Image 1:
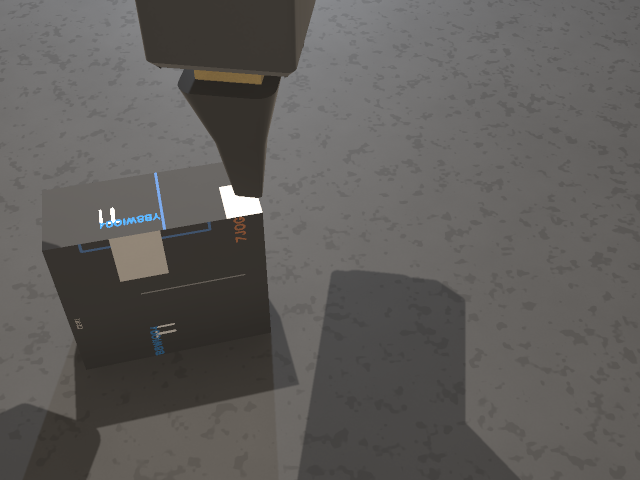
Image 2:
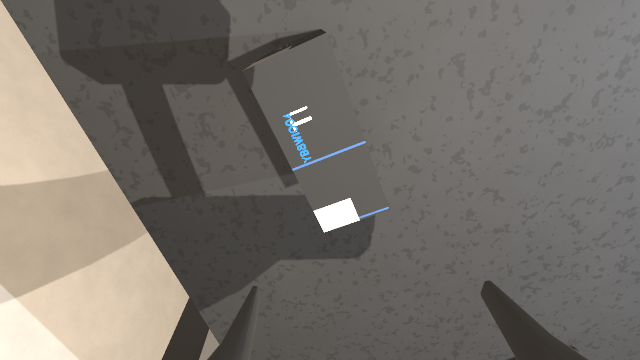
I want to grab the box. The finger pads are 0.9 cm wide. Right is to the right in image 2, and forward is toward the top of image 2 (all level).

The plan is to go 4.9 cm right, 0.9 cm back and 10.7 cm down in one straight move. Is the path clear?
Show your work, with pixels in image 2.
Path of the gripper's tip: (371, 289) to (411, 180)
Height above the table: 10.7 cm to 0.0 cm
After 6.7 cm, a finger hits the box at (324, 232).
Answer: No
